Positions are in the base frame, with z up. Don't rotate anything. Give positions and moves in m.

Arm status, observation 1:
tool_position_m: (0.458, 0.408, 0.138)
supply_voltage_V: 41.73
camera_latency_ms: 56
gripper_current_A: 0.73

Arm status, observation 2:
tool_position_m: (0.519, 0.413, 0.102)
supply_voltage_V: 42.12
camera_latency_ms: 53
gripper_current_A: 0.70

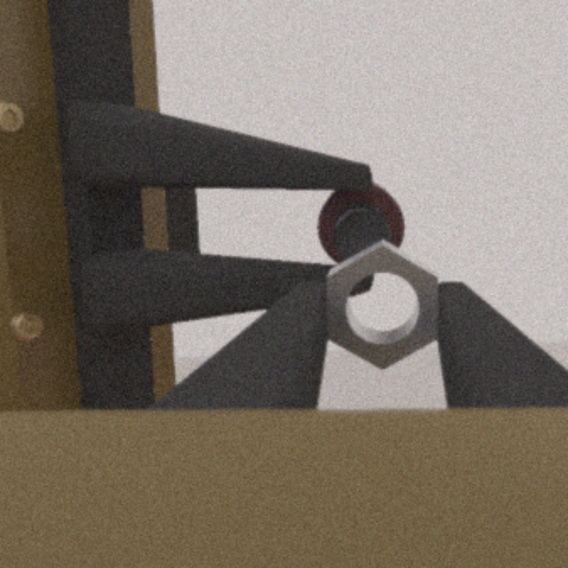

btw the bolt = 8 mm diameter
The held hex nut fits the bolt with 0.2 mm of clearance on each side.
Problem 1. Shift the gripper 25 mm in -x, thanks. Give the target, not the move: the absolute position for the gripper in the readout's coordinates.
(0.494, 0.413, 0.102)
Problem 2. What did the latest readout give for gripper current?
0.70 A
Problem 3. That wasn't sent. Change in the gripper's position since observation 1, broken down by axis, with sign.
(0.061, 0.005, -0.036)
